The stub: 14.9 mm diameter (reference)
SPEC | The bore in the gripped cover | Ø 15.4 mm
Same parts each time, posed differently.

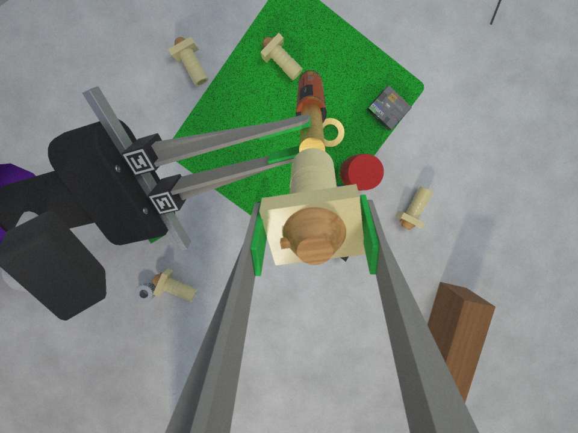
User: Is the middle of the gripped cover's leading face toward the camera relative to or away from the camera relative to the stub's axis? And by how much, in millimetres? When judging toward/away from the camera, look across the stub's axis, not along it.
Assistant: 0.0 mm
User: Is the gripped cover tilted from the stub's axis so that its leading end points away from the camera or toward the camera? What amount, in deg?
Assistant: 0°
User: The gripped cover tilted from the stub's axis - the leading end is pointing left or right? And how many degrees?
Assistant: 0°
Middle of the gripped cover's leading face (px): [312, 167]
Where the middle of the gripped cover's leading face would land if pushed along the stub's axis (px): [312, 149]

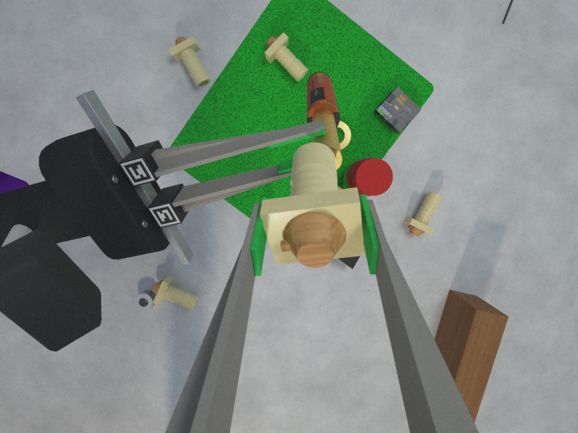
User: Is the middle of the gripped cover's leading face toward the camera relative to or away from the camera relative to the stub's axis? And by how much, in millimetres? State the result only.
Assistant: Toward, 1.6 mm
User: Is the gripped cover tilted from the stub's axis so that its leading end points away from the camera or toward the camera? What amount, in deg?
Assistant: Toward, 5°
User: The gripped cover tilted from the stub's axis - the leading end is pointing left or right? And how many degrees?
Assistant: Right, 1°
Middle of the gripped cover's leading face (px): [313, 161]
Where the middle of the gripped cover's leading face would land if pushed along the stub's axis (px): [313, 158]

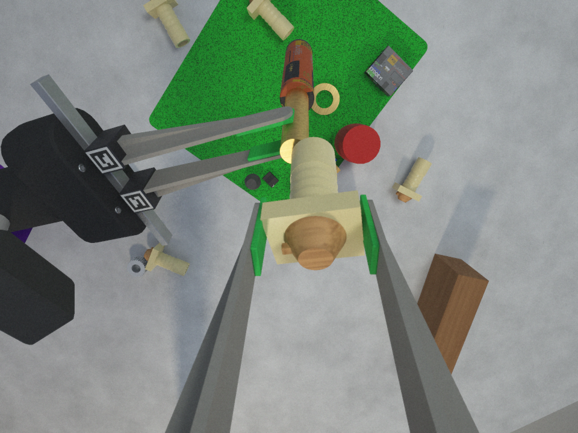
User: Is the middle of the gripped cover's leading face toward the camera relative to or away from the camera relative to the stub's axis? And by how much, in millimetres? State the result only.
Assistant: Away, 1.1 mm
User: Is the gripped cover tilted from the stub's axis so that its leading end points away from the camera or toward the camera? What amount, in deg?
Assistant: Toward, 2°
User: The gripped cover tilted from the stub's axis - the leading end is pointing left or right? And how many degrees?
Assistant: 0°
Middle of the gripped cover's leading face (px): [313, 155]
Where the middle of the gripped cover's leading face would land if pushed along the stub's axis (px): [312, 153]
